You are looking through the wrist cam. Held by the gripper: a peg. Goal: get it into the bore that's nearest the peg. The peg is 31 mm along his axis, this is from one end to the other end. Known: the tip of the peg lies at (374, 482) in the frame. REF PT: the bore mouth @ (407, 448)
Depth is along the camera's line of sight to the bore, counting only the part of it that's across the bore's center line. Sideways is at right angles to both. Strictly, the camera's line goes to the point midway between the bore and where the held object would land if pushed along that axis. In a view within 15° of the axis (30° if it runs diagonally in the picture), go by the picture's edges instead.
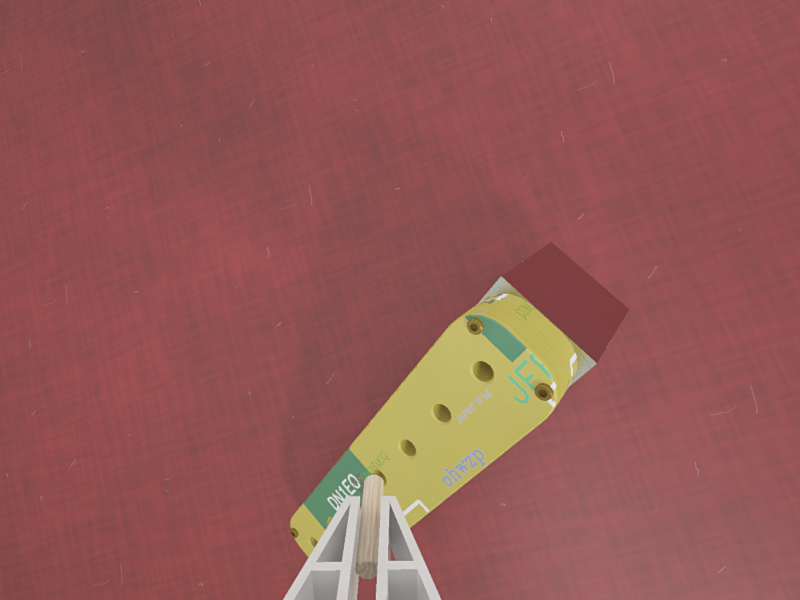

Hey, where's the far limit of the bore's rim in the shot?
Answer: (402, 453)

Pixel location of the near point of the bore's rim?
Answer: (411, 444)

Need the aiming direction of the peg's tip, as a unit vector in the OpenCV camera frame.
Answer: [0.00, -0.31, 0.95]

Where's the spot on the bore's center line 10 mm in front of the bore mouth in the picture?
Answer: (389, 466)

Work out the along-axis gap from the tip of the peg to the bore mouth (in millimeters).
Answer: 17.8 mm

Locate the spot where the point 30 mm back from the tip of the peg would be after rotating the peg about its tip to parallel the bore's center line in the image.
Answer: (301, 555)

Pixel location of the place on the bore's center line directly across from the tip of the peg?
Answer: (374, 481)

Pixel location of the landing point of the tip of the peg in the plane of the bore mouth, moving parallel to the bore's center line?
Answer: (407, 449)

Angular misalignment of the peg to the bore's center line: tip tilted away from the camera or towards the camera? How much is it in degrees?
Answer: away, 25 degrees

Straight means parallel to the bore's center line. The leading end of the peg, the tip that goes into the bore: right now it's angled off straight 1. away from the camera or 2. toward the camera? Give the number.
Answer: 1

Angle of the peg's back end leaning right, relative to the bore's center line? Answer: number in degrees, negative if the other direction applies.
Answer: +25

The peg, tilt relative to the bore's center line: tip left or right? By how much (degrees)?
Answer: left, 25 degrees
